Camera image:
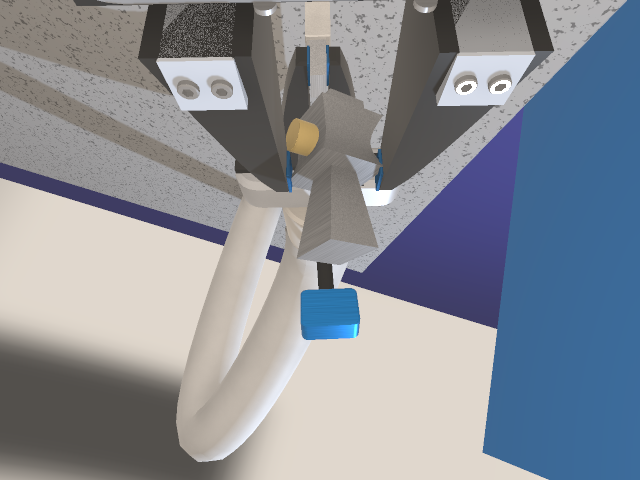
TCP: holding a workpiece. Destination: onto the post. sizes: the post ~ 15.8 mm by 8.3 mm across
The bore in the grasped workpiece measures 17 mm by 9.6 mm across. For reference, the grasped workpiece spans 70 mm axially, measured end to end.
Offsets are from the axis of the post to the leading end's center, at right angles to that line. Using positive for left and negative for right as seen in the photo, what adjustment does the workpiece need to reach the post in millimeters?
+7 mm

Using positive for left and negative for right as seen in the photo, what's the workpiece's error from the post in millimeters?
-7 mm

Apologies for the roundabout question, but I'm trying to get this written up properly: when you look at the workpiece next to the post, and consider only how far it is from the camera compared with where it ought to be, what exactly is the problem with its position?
It's too close to the camera

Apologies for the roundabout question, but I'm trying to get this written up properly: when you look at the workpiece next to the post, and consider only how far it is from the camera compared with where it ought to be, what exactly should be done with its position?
Move it farther from the camera

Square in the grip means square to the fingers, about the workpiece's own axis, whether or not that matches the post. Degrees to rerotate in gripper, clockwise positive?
-30.3°

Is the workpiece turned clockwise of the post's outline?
Yes.

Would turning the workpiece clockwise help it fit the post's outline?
No.
